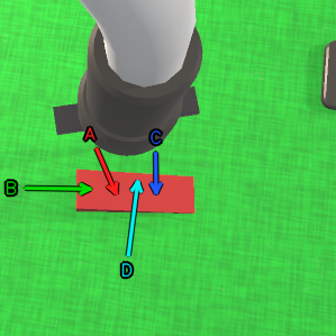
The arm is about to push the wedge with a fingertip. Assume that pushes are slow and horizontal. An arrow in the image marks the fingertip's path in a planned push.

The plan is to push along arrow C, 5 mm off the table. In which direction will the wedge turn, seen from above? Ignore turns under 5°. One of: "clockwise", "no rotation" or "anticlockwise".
clockwise
